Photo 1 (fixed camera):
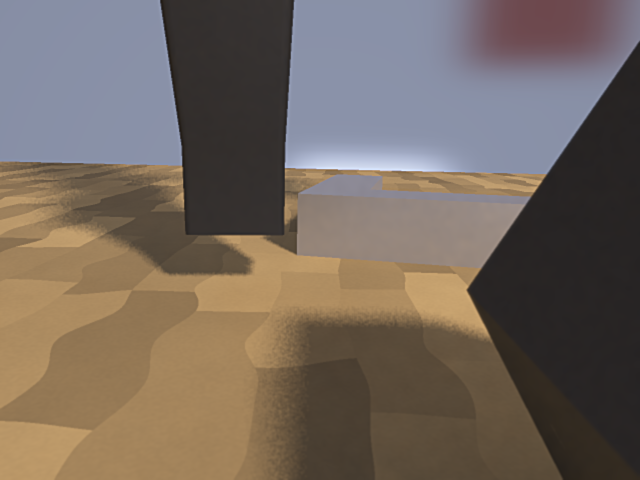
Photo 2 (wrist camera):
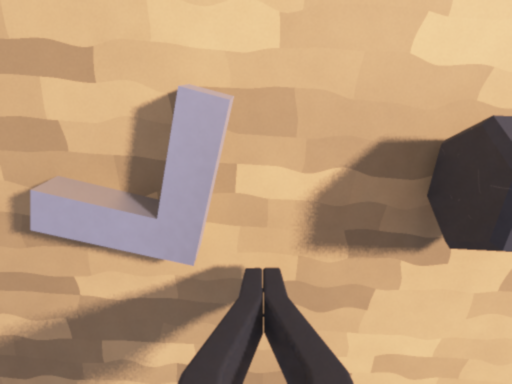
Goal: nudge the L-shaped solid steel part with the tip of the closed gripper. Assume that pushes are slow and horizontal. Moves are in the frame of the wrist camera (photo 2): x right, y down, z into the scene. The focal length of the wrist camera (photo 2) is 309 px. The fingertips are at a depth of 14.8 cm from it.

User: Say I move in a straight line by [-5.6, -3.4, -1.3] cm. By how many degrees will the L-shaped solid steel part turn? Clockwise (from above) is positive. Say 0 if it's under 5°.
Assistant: 33

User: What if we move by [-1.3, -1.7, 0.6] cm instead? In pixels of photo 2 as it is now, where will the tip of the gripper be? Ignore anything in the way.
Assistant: [236, 248]
